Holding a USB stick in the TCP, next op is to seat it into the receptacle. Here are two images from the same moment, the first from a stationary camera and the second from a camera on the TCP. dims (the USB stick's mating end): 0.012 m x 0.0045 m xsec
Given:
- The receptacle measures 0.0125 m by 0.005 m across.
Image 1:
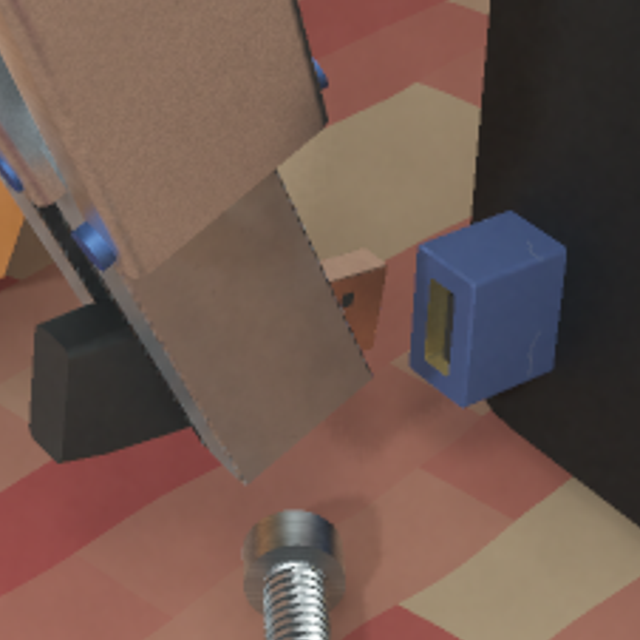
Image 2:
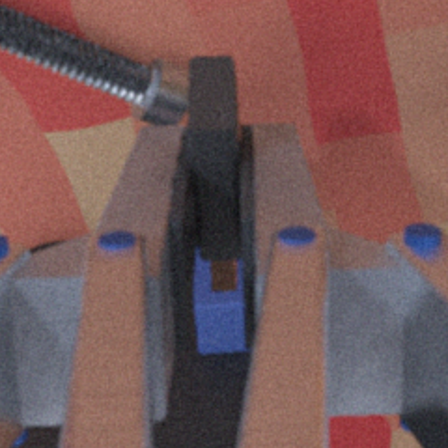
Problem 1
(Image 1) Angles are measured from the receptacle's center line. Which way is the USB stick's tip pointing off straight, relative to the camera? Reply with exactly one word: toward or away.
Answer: away
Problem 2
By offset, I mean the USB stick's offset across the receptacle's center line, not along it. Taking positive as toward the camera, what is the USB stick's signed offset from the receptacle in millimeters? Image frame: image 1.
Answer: +5.1 mm
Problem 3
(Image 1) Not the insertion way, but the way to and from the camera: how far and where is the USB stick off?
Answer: 5.1 mm too close to the camera
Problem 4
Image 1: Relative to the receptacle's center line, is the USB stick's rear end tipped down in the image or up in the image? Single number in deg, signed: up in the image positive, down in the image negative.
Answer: 3
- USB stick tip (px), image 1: (370, 298)
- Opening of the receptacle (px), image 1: (439, 327)
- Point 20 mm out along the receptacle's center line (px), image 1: (310, 379)
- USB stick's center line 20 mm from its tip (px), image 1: (235, 338)
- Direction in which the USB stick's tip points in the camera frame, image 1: [0.81, -0.28, 0.52]
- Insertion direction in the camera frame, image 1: [0.82, -0.35, 0.46]
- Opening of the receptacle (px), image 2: (222, 266)
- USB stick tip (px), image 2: (224, 262)
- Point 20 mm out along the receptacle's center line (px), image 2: (218, 196)
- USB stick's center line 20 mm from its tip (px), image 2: (219, 195)
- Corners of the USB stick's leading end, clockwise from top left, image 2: (212, 235), (236, 235), (237, 290), (212, 290)
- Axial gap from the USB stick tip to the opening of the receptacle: 11.1 mm
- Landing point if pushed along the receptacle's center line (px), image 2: (226, 299)
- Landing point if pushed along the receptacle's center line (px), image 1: (441, 270)
